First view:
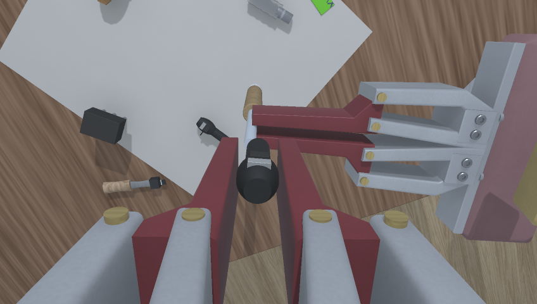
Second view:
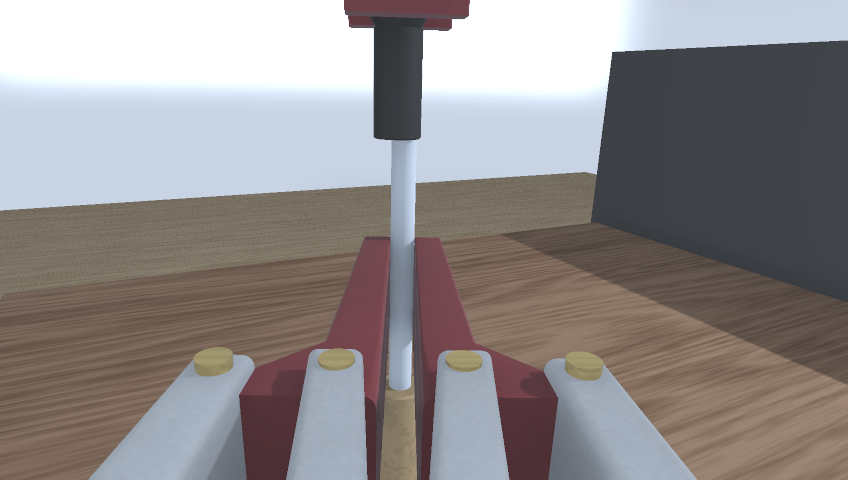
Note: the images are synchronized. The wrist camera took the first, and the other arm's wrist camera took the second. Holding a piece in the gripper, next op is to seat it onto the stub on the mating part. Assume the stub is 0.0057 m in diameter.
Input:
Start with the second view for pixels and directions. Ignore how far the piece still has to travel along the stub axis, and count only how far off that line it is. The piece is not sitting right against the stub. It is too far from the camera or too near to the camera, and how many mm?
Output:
Too near to the camera, by 4 mm.
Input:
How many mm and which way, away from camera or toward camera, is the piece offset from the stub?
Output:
4 mm toward the camera.
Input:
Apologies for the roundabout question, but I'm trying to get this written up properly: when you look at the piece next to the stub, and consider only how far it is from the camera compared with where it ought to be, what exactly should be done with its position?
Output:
Move it farther from the camera
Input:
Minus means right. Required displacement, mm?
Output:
-2 mm
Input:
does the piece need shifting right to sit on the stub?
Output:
yes
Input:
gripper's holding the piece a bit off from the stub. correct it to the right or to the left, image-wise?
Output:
to the right
